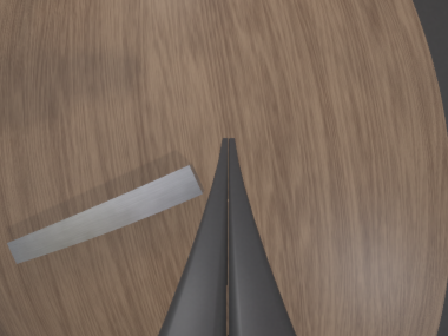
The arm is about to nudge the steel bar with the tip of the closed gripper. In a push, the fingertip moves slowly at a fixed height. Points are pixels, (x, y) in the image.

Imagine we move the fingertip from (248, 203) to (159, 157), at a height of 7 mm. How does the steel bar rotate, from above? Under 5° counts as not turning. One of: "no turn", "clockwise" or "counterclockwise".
counterclockwise
